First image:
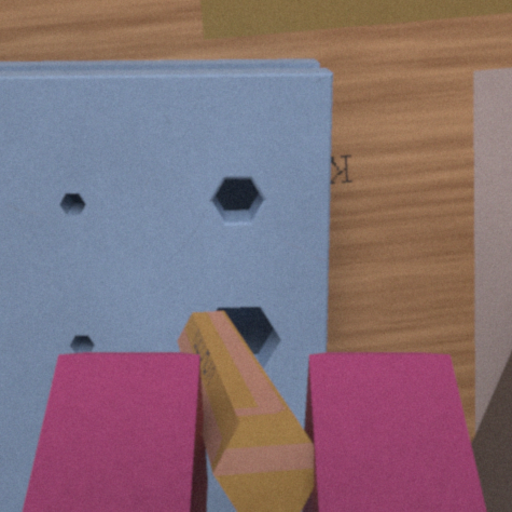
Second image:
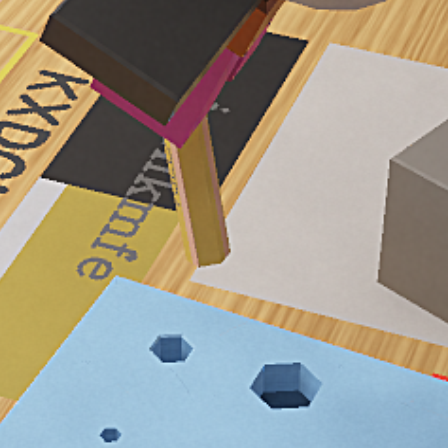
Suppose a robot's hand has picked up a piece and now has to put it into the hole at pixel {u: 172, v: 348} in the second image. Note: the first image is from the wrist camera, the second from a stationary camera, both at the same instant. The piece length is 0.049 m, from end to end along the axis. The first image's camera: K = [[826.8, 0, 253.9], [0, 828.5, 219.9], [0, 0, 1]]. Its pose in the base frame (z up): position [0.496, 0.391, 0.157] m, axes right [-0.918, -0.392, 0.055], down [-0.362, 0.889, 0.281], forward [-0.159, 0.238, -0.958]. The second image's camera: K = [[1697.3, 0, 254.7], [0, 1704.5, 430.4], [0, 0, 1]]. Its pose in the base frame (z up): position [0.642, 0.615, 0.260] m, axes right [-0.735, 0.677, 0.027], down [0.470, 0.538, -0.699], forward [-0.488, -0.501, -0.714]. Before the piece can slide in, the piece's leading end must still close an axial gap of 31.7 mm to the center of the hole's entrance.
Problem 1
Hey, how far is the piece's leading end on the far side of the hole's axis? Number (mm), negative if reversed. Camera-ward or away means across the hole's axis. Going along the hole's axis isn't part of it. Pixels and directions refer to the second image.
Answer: -9.0

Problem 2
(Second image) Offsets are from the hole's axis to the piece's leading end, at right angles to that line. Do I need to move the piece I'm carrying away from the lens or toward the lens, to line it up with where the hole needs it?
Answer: I need to move it away from the lens.

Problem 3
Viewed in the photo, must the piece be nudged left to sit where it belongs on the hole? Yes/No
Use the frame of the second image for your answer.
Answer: Yes

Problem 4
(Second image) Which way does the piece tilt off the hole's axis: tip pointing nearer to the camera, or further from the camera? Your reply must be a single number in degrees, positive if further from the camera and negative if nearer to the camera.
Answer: -11

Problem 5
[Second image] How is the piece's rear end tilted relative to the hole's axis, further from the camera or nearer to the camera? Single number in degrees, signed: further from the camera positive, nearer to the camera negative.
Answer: +11

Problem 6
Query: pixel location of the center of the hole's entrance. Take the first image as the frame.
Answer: x=238, y=201

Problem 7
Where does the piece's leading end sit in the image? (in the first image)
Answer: x=208, y=338

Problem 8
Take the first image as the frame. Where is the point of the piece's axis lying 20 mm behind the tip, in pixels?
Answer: x=225, y=374

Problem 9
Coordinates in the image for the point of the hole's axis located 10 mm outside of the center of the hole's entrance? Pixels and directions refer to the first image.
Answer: x=240, y=218

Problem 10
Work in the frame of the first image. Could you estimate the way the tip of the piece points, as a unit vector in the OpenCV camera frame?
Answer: [-0.14, -0.05, 0.99]

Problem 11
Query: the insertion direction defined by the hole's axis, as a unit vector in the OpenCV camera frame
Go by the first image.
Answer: [-0.06, -0.28, 0.96]

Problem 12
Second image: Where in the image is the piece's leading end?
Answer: x=208, y=256

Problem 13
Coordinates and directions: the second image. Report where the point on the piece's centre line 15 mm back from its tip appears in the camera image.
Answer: x=195, y=184

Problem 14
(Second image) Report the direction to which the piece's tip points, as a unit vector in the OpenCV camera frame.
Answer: [0.14, 0.81, 0.57]

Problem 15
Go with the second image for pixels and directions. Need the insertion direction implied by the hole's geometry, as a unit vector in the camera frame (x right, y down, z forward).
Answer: [-0.03, 0.70, 0.71]

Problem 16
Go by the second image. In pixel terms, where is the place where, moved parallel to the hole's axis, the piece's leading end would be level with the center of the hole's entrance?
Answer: x=207, y=379

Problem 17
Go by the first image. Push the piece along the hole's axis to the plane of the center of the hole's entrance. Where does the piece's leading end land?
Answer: x=208, y=260

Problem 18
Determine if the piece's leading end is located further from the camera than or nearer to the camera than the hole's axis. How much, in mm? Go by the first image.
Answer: further, 10.0 mm

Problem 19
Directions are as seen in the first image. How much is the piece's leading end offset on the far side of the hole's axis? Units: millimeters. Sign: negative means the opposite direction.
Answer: +10.0

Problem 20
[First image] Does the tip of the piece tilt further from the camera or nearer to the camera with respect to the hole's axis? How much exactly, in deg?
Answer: further, 13 degrees
